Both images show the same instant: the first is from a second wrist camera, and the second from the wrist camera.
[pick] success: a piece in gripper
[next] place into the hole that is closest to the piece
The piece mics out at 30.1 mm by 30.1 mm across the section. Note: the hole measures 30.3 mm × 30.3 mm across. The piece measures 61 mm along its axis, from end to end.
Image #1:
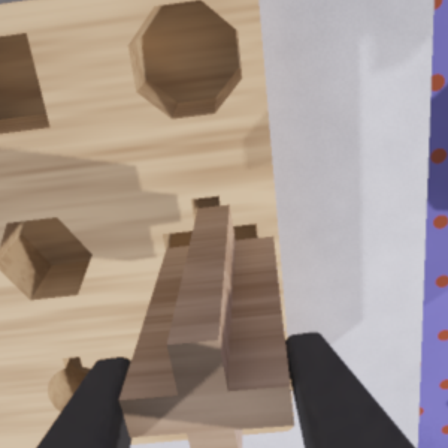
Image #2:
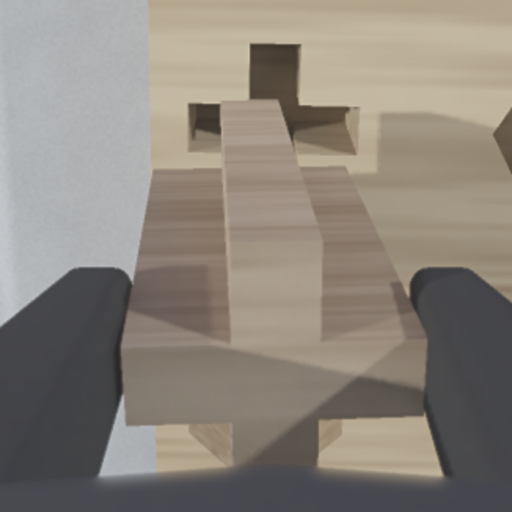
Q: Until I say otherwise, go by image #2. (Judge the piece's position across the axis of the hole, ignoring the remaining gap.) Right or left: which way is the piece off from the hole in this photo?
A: It's off to the left.

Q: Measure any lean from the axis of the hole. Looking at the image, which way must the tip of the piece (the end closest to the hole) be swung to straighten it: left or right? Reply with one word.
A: right

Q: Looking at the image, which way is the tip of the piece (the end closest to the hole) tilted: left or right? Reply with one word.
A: left

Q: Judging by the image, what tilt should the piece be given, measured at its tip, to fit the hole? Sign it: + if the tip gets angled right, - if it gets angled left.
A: 2.7°

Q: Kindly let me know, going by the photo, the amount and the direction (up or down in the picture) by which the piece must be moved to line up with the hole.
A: Up, 5.0 mm

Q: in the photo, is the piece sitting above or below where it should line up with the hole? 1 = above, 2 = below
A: 2
